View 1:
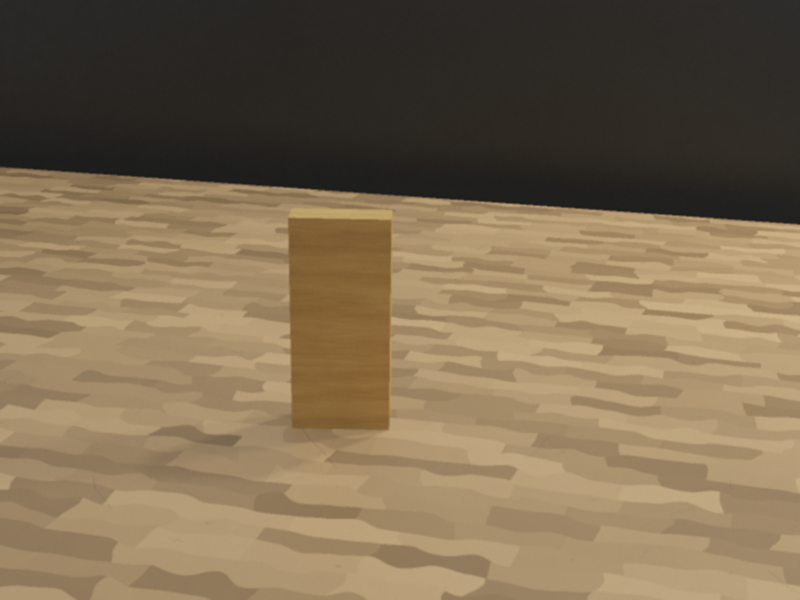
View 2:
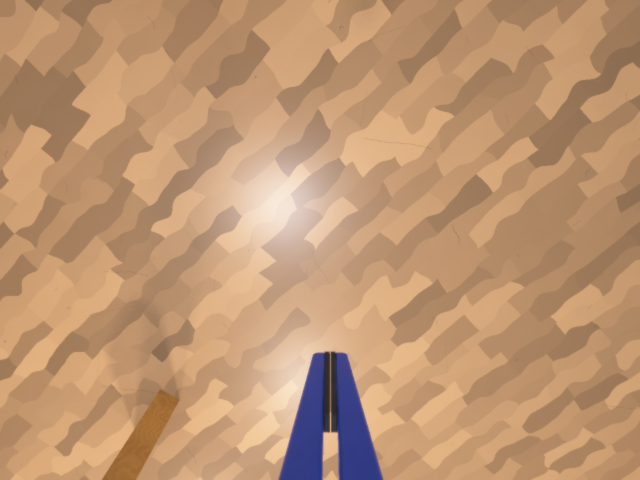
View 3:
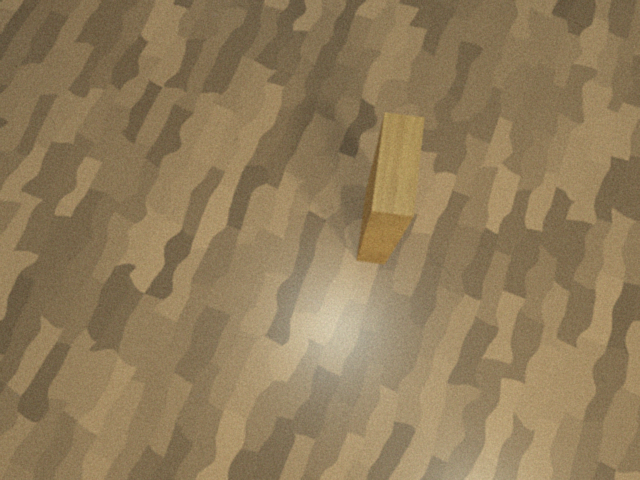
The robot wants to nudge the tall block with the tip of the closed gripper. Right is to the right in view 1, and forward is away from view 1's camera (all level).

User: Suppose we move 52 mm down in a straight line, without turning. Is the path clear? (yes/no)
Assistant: yes
